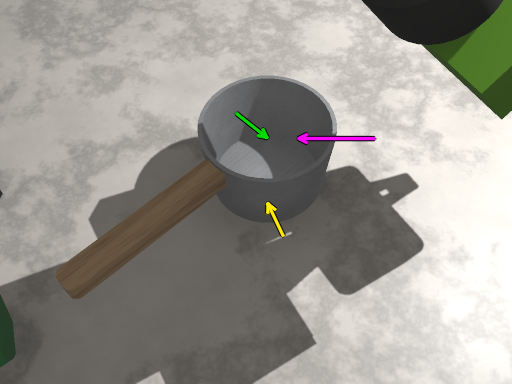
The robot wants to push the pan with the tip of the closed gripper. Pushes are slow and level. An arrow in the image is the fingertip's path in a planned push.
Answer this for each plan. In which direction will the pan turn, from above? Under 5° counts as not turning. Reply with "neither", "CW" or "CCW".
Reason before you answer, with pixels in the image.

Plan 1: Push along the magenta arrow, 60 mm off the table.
Center of mass: (258, 162)
Path: (374, 138) to (298, 138)
Looking along the push, its line passes 1 mm right of the center of mass.
That leaves almost no lever to turn it.
Answer: neither
